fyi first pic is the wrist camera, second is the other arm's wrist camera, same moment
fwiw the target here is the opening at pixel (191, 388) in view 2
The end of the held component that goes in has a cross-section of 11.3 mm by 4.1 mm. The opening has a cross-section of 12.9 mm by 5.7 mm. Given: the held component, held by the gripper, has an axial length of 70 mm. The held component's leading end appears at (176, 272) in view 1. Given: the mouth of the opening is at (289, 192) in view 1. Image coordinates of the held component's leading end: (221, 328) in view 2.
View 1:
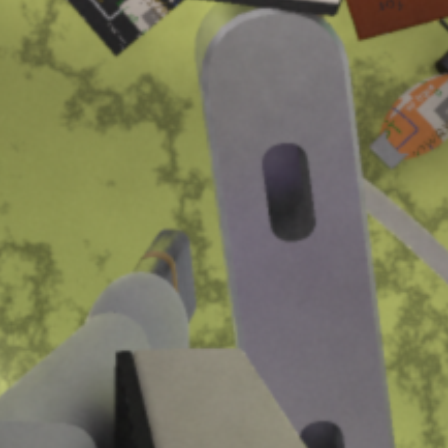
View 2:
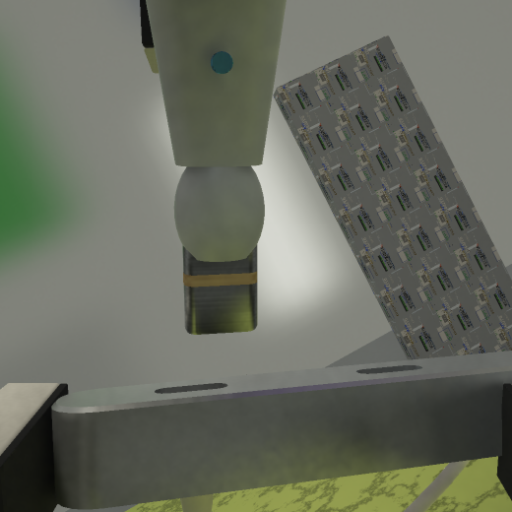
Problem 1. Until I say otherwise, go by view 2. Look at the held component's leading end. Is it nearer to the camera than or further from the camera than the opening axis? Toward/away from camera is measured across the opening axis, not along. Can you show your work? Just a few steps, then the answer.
View 2: tip at (221, 328), opening at (191, 388)
View 1: tip at (176, 272), opening at (289, 192)
Let g be the gap along the axis, d the offset away from view 2's camera, and s the offset to the right in view 2
s ≈ 5.4 mm
In view 2 it looks 8.8 mm out along the axis: 0.98 g + 0.18 d = 8.8
In view 1 it looks -15.7 mm across the axis (right is positive): 0.94 d - 0.33 s = -15.7
Solving: g = 11.7 mm, d = -14.8 mm
Answer: nearer
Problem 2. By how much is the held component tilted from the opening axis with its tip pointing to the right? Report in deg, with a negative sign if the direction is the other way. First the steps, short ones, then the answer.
Tip at (221, 328)
30 mm back along its center line: (218, 135)
If it were straight, that would be at (211, 138)
The difference has a component of 5.5 px to the right
At about 6.61 px/mm, that's 5.5 / 6.61 = 0.8 mm
Its rear end leans asin(0.8 / 30) = 2° that way, so its tip points to the left
Answer: -2
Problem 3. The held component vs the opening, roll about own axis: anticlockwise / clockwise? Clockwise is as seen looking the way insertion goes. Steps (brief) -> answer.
Across its tip, its midline runs from (186, 330) to (255, 326)
Matched to the opening, that would run from (186, 331) to (255, 326)
So it's rolled about 2° clockwise
Answer: clockwise
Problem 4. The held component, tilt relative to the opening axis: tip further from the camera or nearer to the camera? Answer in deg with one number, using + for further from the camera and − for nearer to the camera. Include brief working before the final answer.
If it were straight, the held component would be seen about 85° from end-on
It's seen about 69° from end-on
Its rear end leans 85 - 69 = 16° nearer to the camera, so its tip points further from the camera
Answer: 16
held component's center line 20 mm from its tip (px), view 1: (133, 346)
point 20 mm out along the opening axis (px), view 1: (311, 248)
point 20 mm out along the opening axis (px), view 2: (185, 275)
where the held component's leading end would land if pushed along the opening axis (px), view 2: (225, 402)
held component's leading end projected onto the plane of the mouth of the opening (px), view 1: (172, 239)
